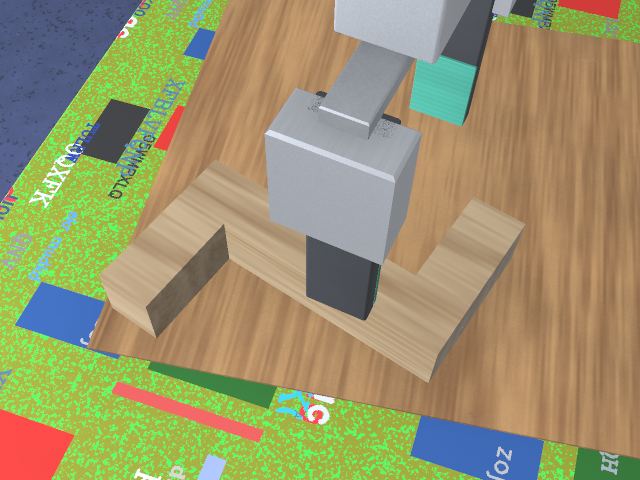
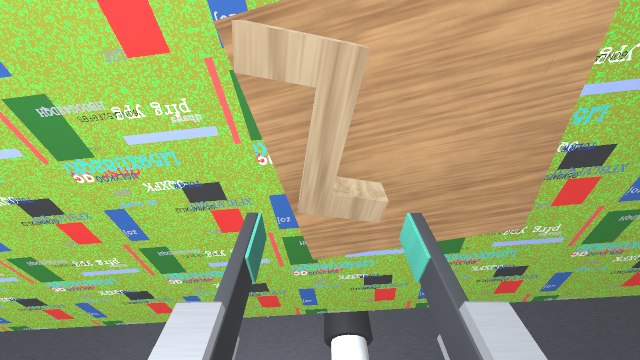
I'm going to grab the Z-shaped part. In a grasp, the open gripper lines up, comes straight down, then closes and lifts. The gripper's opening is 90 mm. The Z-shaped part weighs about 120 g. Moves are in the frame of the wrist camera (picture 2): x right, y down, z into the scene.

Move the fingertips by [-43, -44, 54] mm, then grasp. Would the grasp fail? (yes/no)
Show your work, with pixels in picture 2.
Open fingertips: [231, 164] and [331, 164]
Their height above the table: 10 mm
Way in: a finger hits the Z-shaped part at [335, 164].
Answer: yes
